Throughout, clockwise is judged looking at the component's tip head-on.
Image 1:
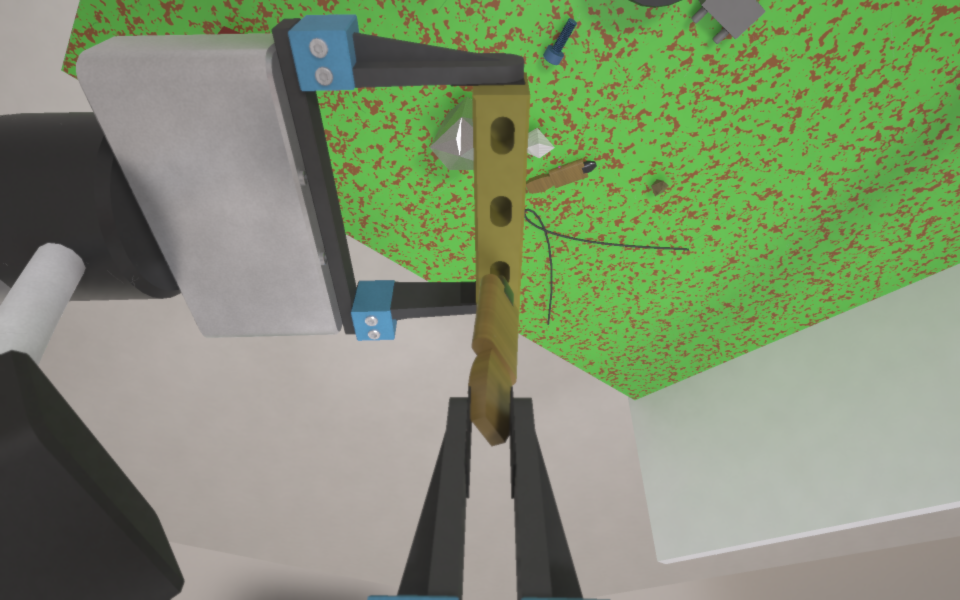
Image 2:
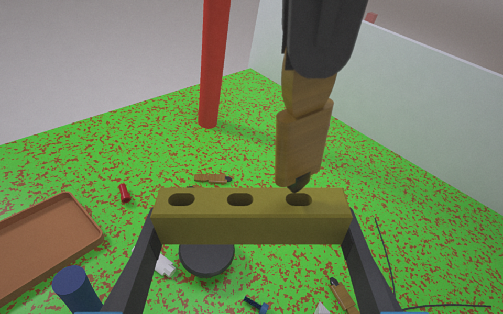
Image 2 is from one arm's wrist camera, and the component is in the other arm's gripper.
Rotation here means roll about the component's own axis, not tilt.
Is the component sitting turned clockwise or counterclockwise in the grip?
Clockwise

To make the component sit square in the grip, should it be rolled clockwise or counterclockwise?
Counterclockwise
